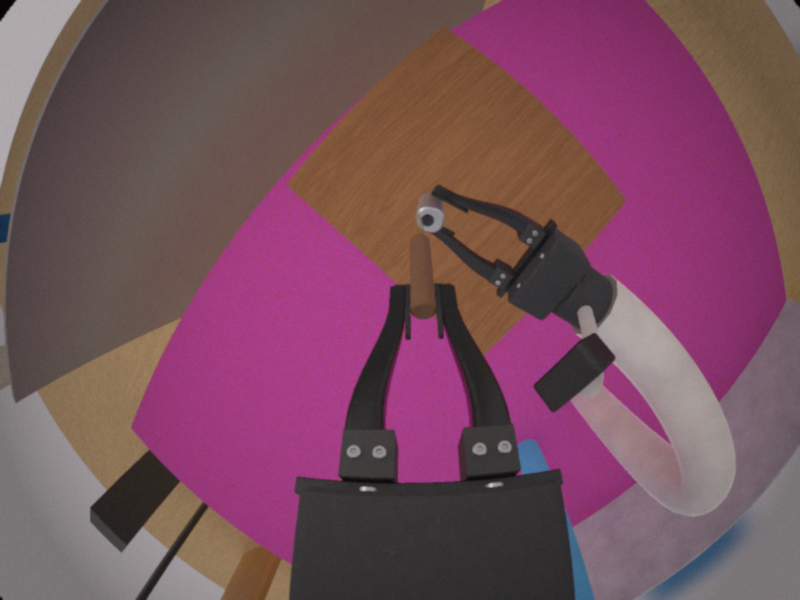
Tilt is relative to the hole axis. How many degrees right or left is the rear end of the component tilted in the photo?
6° right.
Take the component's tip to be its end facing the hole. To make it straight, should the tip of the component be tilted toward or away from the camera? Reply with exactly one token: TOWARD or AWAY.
AWAY
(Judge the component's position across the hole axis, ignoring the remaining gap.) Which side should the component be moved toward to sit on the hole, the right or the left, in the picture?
right
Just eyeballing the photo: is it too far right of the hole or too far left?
It's too far left.
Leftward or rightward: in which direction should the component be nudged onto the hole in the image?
Rightward
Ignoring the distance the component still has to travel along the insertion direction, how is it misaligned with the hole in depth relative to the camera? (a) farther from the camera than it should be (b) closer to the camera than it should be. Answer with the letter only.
b
